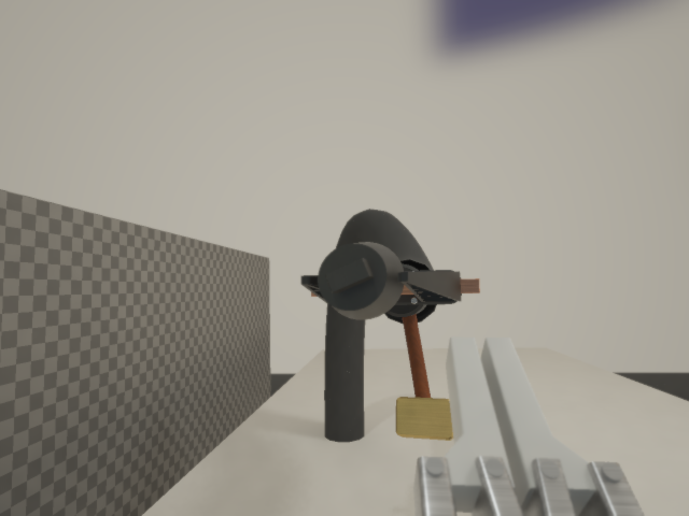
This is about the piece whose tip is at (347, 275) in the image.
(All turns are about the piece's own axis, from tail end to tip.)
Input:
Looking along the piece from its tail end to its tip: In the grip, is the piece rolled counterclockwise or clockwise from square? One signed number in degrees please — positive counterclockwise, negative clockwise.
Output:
-21

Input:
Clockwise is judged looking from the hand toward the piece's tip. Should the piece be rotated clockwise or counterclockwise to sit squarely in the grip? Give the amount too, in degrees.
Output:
counterclockwise, 21°

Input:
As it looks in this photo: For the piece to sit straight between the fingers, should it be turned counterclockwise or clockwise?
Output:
clockwise

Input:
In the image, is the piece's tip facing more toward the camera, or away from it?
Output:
toward
